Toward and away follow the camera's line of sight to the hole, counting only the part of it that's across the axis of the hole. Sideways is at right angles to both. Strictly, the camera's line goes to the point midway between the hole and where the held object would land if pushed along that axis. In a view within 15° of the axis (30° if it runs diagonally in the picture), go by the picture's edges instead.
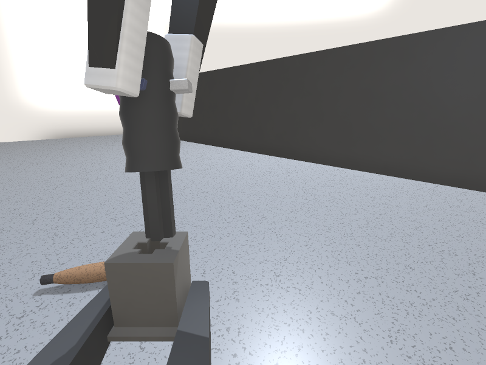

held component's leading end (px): (161, 236)
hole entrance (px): (150, 245)
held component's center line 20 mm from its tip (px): (154, 163)
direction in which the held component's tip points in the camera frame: [0.05, 0.99, 0.11]
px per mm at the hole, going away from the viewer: 1.7
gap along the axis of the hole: 2.6 mm
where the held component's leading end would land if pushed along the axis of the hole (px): (161, 245)
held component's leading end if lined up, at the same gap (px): (149, 236)

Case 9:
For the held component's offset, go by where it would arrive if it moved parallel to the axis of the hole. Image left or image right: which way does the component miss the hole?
Image right

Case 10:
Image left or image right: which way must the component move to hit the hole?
Image left

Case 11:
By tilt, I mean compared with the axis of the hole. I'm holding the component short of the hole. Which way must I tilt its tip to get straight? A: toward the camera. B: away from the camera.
B

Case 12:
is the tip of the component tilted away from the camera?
no

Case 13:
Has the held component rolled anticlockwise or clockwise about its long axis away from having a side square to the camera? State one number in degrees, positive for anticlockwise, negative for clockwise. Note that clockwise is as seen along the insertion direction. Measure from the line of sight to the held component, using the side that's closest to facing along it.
-22

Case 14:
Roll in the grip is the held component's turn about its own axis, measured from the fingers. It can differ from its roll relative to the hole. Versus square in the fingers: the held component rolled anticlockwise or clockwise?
anticlockwise
